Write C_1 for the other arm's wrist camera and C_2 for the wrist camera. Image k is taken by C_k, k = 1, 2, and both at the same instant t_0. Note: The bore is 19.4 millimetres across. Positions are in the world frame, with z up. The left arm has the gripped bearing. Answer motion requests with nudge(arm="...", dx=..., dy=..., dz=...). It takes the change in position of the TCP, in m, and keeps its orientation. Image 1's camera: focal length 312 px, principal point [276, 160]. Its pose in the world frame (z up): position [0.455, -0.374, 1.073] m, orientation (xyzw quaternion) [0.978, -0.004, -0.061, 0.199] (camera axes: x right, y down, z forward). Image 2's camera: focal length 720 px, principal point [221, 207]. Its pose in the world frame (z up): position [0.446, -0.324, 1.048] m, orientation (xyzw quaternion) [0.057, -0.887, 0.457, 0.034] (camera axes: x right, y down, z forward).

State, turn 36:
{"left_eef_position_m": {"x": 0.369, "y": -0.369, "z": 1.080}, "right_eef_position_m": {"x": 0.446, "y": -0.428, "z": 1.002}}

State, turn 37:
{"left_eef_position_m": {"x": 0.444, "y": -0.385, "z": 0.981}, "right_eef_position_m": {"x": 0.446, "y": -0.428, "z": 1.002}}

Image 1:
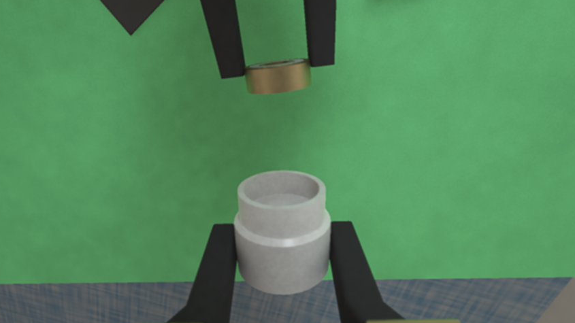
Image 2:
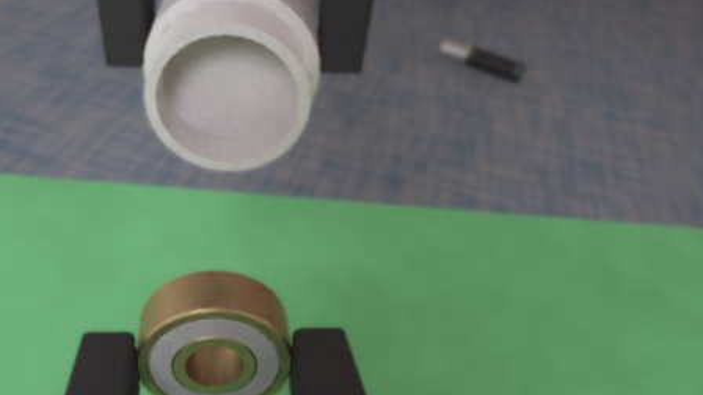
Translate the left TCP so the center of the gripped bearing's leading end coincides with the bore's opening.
nudge(arm="left", dx=0.002, dy=-0.022, dz=0.020)
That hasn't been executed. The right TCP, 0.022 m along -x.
nudge(arm="right", dx=-0.022, dy=0.000, dz=0.000)
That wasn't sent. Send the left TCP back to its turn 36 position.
nudge(arm="left", dx=-0.075, dy=0.016, dz=0.099)
